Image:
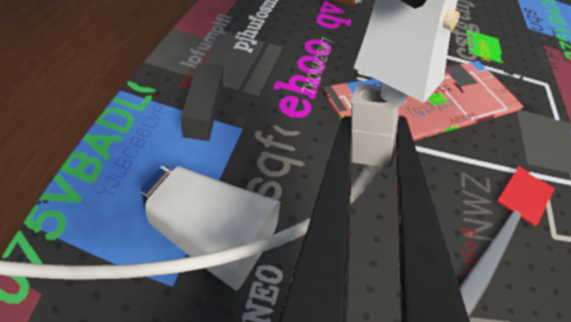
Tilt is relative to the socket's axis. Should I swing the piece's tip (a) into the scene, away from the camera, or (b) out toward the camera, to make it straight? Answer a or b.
b

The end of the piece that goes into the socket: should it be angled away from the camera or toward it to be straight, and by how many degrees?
Toward the camera, 2°

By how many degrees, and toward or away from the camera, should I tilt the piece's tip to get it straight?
2 degrees, toward the camera.

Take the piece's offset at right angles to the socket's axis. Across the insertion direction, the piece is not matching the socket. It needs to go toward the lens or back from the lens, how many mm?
Back from the lens, 1.9 mm.

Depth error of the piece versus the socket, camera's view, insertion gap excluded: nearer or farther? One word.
nearer

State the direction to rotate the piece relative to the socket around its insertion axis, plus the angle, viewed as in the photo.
counterclockwise, 21°

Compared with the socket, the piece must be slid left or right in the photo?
Left

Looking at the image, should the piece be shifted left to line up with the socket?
Yes

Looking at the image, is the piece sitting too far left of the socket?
No

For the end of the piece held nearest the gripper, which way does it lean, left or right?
right

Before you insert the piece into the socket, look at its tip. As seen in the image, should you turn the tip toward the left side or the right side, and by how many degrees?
The right side, 7 degrees
